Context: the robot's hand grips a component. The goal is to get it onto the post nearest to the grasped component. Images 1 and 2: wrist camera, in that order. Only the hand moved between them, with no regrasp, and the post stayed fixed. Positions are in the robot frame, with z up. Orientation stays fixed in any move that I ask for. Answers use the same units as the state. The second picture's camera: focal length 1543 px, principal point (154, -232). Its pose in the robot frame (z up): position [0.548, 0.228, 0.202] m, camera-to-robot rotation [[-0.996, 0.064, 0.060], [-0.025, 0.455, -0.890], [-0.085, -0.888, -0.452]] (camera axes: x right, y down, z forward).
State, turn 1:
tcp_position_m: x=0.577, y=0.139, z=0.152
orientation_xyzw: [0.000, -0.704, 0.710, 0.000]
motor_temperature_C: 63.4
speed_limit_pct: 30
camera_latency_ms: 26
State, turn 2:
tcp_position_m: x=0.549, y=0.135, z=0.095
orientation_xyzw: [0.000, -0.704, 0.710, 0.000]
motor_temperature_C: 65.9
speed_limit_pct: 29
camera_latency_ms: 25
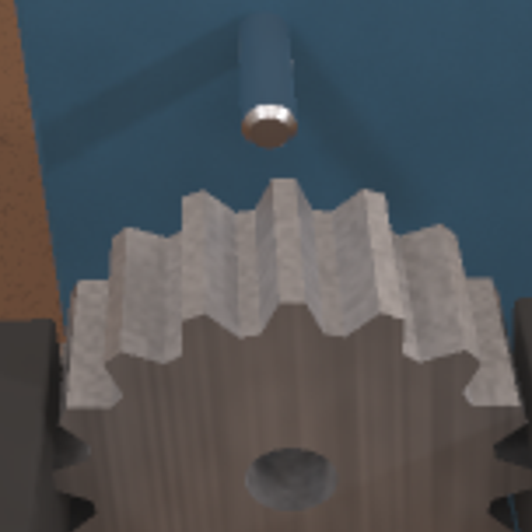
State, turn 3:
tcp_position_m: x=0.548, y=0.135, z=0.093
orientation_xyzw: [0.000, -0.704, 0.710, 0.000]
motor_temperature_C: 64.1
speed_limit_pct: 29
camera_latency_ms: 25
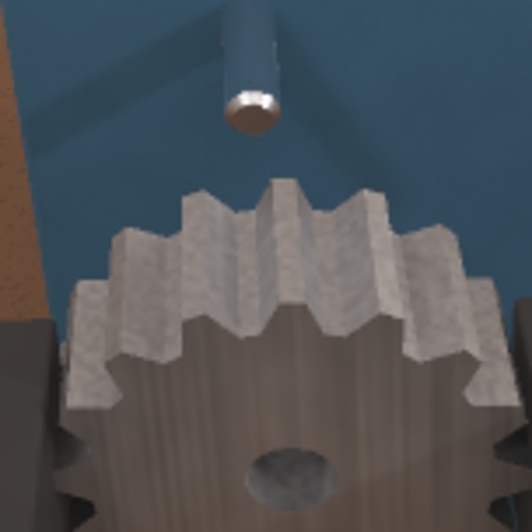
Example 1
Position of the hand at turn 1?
x=0.577, y=0.139, z=0.152
